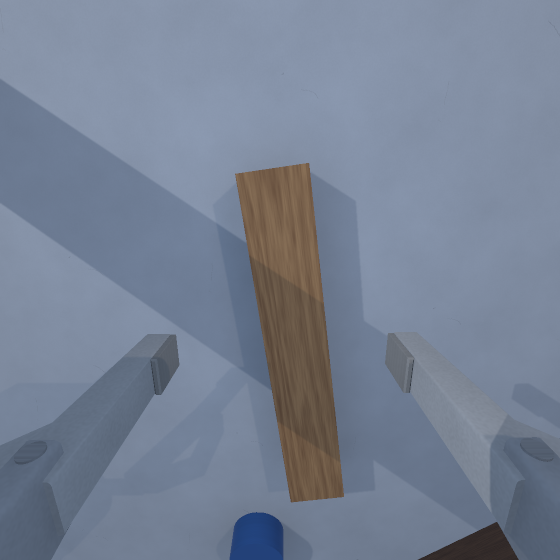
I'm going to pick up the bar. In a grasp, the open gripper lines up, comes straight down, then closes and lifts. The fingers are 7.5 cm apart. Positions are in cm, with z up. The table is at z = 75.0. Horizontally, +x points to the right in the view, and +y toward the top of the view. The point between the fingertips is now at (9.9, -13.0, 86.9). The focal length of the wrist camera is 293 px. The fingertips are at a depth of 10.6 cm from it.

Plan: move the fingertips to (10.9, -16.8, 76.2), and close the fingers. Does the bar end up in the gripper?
Yes.

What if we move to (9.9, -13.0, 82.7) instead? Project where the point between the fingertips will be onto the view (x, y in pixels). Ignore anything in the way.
(281, 307)

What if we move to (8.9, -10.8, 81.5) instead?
(262, 257)

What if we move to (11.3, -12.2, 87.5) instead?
(324, 335)

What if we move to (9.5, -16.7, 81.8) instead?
(274, 363)
